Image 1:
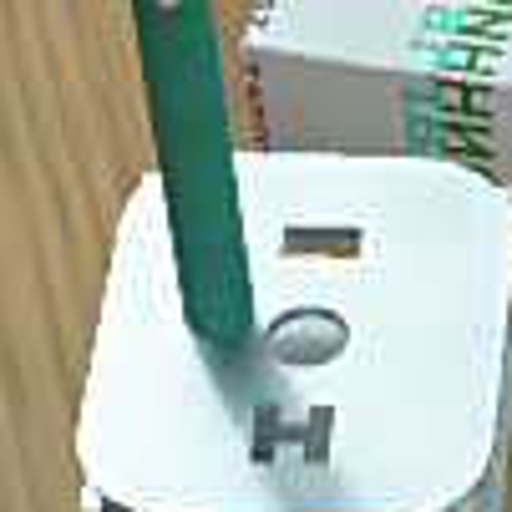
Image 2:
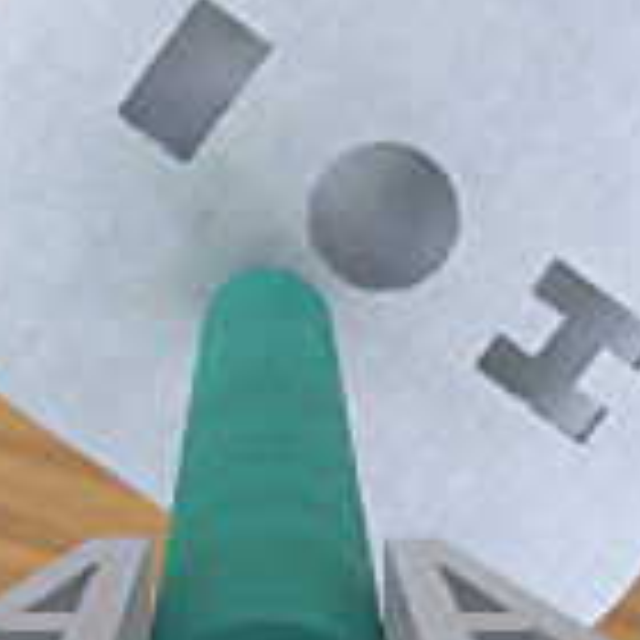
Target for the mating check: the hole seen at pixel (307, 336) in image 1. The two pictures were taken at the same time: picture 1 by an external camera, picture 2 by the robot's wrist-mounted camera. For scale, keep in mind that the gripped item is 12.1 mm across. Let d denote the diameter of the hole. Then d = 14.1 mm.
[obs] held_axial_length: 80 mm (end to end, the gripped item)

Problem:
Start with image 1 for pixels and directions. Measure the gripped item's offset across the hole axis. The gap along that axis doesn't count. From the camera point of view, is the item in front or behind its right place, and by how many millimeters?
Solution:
Behind, 6 mm

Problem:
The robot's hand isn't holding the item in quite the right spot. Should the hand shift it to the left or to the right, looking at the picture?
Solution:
It should shift it to the right.
